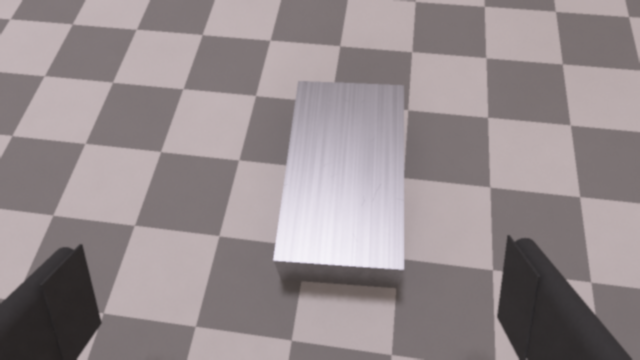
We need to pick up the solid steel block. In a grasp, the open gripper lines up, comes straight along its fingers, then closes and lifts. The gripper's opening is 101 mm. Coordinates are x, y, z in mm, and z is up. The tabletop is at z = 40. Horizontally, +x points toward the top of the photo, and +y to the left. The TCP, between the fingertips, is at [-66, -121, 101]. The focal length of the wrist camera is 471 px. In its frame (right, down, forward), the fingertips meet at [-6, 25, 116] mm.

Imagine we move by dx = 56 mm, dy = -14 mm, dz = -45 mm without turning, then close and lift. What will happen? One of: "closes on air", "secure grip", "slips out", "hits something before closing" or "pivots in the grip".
secure grip

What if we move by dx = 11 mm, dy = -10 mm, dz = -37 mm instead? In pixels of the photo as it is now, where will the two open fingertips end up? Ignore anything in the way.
[182, 284] and [492, 278]

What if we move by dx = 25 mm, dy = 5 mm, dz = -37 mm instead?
[145, 244] and [440, 238]

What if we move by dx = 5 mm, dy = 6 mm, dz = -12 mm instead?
[94, 277] and [462, 271]
